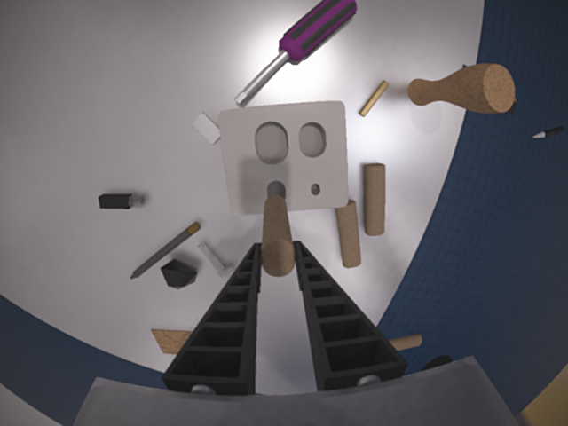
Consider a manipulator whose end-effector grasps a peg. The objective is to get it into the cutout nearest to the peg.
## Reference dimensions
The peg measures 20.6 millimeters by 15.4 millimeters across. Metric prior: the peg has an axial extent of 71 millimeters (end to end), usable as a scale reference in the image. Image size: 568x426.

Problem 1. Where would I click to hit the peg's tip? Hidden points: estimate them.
[275, 208]
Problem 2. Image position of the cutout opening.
[276, 192]
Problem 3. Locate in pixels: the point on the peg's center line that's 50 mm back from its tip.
[277, 240]
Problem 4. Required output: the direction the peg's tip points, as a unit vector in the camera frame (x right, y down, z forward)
[-0.05, -0.35, 0.94]
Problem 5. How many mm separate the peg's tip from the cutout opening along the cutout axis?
Can't tell exactly from this far: about 29 to 53 mm. A closer look would settle it.
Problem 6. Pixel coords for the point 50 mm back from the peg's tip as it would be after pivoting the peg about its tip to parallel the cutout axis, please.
[273, 241]
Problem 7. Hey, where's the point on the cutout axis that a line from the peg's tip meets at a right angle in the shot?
[275, 208]
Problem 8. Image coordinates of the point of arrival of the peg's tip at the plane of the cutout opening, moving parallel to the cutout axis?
[276, 192]
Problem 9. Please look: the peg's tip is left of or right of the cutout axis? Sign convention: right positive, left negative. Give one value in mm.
0
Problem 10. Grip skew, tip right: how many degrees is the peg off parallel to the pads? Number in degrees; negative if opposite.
0
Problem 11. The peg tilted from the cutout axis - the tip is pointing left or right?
Left
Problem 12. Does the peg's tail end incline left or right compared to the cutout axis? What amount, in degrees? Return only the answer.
Right, 2°
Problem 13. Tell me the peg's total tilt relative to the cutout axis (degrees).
2°
